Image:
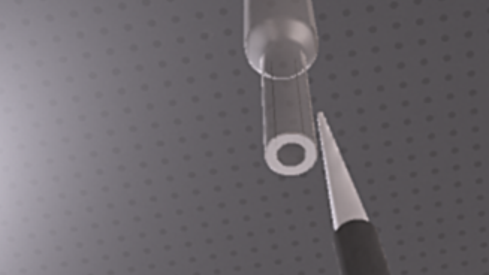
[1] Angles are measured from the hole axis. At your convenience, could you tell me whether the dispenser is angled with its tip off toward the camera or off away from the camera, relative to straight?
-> Away
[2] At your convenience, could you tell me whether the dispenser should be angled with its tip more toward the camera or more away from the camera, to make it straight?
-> Toward
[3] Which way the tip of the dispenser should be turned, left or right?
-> It should be turned to the right.
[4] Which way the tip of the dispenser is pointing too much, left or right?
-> It points too much to the left.
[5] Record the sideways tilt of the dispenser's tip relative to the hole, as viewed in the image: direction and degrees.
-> Left, 4°
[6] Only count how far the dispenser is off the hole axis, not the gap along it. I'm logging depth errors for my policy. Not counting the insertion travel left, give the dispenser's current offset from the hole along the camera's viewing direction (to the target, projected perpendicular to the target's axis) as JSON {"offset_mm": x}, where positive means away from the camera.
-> {"offset_mm": -13}
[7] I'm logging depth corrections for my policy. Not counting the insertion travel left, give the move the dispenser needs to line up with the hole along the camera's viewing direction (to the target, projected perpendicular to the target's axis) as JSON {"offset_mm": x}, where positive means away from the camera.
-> {"offset_mm": 13}
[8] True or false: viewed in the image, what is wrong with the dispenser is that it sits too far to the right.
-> True
